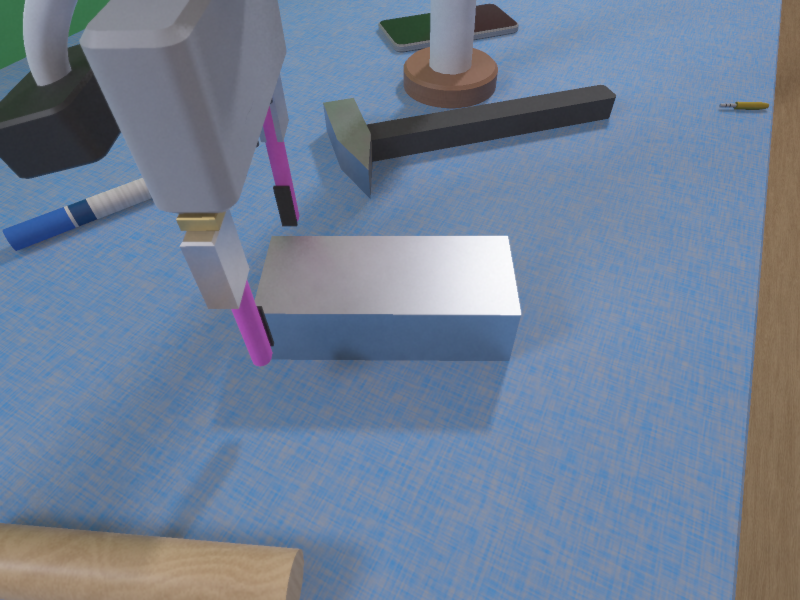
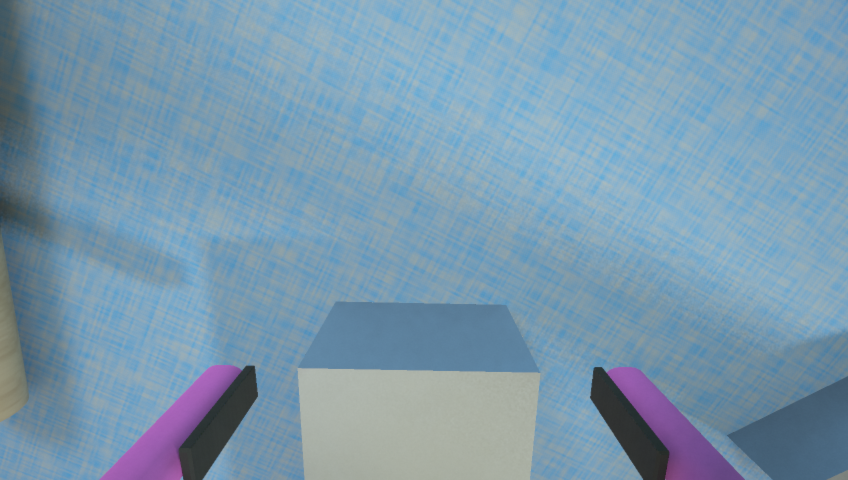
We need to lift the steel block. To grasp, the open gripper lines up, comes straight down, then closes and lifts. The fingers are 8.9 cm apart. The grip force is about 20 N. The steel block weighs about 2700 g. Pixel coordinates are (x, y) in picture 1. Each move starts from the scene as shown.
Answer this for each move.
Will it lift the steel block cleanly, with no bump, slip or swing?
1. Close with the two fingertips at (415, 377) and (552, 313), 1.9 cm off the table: No.
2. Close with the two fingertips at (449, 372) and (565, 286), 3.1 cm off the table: No.
